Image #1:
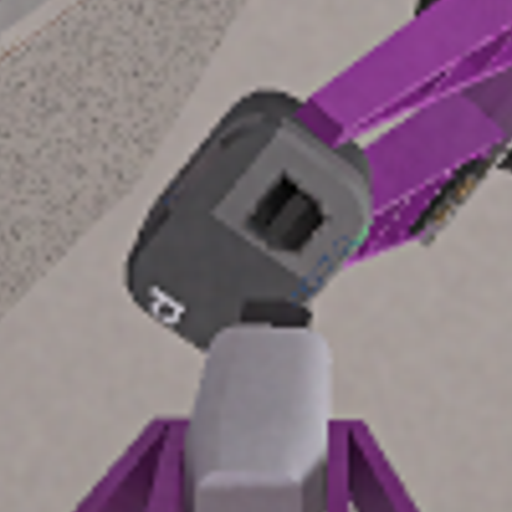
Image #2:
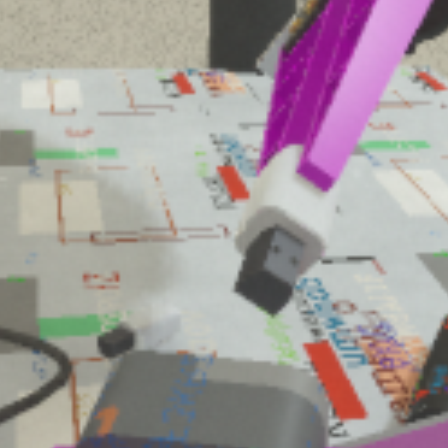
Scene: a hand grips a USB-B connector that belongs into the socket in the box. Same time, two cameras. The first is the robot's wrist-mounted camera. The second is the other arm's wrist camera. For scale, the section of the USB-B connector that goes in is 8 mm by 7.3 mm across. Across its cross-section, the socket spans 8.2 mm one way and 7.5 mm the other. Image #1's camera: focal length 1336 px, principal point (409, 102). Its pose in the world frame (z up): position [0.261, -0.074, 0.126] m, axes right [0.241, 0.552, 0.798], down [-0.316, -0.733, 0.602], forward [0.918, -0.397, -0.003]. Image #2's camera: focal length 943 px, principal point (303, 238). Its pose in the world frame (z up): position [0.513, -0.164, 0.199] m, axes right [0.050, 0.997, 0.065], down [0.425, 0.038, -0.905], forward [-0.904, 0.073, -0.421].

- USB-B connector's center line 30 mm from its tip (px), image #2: (296, 187)
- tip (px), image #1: (277, 331)
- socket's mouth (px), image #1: (287, 218)
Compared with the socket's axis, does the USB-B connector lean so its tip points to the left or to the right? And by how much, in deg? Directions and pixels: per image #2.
0°
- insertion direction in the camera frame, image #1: [-0.03, -0.28, 0.96]
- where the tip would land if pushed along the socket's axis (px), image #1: (288, 255)
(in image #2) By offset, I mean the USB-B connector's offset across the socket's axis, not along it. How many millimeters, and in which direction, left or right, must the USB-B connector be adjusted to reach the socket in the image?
4.5 mm, right
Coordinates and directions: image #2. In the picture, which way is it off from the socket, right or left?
left
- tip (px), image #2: (265, 291)
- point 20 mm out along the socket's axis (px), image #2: (289, 314)
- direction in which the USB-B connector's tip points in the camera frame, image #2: [-0.15, 0.58, -0.80]
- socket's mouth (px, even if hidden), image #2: (266, 407)
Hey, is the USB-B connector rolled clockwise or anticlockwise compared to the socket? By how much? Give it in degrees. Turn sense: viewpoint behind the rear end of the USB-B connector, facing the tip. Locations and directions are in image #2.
anticlockwise, 36°
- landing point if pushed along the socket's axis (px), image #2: (237, 388)
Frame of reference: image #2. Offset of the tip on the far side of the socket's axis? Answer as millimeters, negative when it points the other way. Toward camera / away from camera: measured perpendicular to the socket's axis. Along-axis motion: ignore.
-2.2
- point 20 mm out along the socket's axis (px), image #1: (276, 285)
